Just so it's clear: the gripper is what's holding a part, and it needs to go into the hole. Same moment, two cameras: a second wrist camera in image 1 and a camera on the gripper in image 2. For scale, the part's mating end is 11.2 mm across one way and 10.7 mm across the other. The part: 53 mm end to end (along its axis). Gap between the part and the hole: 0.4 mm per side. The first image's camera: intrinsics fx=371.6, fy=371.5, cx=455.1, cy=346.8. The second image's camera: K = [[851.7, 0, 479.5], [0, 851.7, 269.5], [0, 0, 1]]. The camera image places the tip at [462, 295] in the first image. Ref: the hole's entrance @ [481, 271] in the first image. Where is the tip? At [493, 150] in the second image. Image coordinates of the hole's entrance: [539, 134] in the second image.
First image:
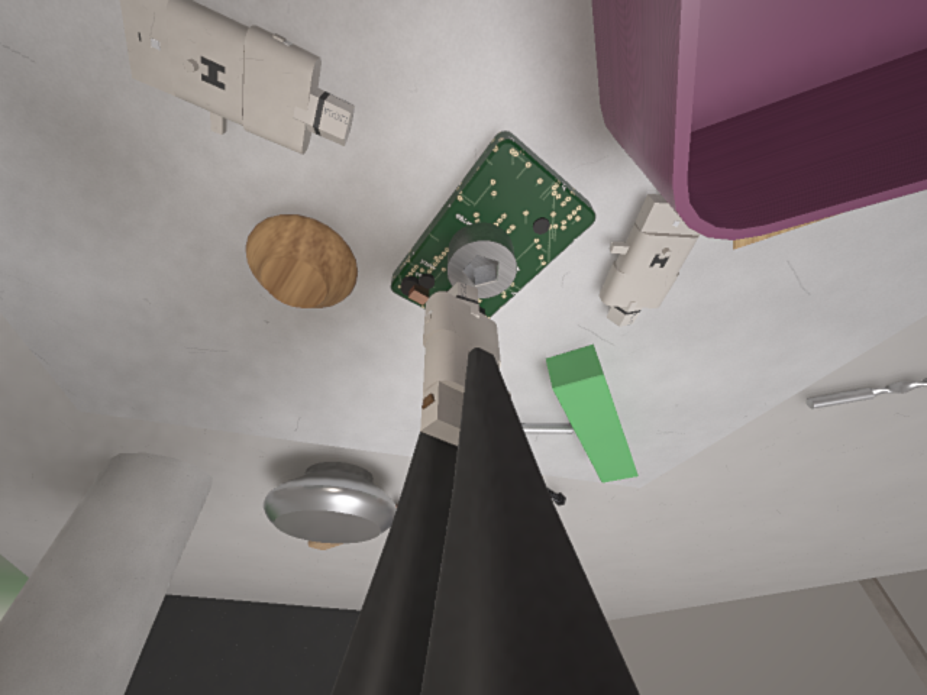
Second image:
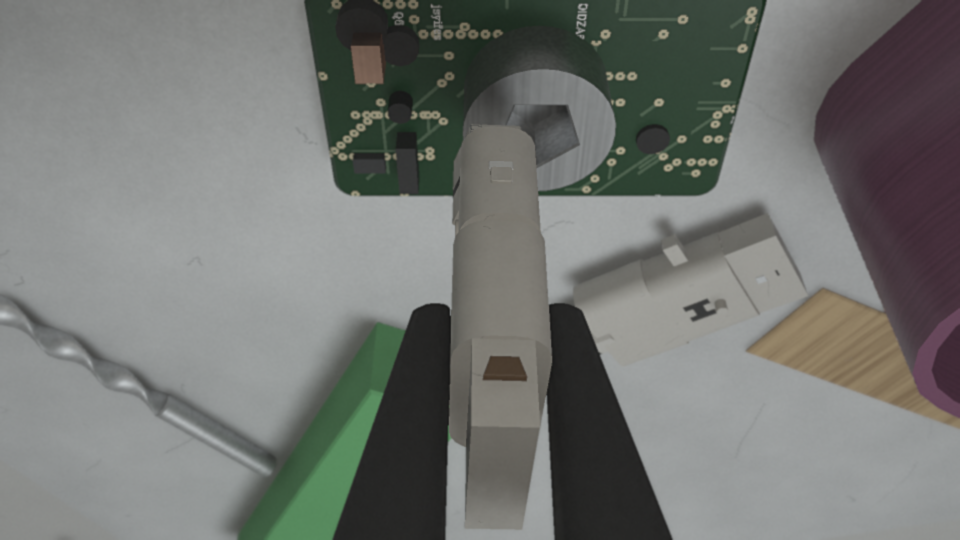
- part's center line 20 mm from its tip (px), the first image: [462, 338]
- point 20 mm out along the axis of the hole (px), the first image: [485, 311]
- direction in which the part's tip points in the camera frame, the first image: [0.00, -0.73, 0.68]
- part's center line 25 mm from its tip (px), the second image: [495, 279]
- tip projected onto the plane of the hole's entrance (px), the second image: [492, 117]
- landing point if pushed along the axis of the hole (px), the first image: [461, 280]
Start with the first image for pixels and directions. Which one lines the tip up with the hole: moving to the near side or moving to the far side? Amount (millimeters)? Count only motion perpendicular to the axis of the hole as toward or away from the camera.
near side, 3.3 mm
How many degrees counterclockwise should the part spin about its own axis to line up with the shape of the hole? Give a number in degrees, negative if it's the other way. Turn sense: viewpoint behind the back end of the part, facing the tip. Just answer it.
2
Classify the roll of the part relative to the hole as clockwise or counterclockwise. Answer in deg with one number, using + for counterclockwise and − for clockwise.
-2
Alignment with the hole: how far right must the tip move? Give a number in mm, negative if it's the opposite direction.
7.0
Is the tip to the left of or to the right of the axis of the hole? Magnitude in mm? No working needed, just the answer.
left, 7.0 mm
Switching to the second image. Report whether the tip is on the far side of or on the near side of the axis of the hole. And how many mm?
near side, 3.6 mm
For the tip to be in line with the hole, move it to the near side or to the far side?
far side
